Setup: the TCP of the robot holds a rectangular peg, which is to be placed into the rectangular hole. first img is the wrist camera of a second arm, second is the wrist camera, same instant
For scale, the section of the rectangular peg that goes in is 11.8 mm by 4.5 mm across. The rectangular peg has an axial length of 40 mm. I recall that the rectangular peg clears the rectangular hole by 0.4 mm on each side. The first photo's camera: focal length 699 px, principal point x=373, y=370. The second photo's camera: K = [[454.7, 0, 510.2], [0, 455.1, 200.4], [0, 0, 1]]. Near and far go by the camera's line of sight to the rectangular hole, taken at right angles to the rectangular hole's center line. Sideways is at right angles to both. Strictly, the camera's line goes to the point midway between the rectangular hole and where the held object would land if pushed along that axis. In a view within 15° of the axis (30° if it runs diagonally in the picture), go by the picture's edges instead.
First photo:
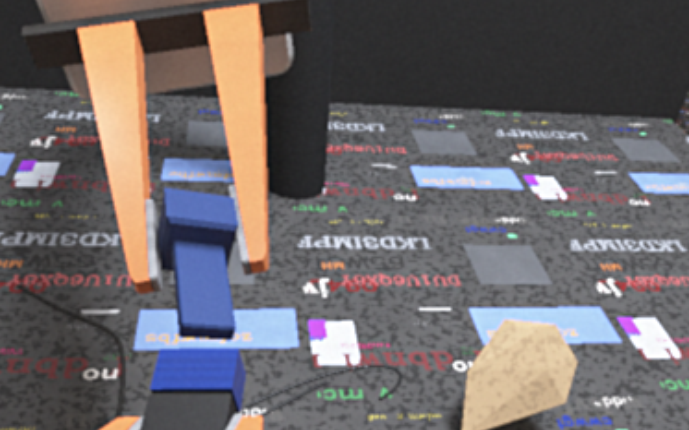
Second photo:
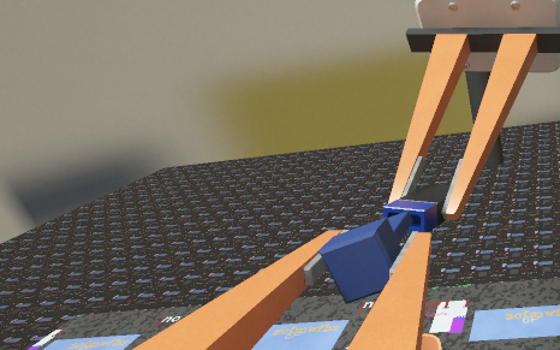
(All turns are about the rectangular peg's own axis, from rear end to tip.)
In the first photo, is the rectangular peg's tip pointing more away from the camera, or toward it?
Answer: Toward

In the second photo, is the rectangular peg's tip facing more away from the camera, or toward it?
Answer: Away

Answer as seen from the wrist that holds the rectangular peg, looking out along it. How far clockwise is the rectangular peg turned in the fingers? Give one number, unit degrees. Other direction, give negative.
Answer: -22

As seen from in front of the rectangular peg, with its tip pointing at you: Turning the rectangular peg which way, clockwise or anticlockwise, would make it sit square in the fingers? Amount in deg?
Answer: Anticlockwise, 22°
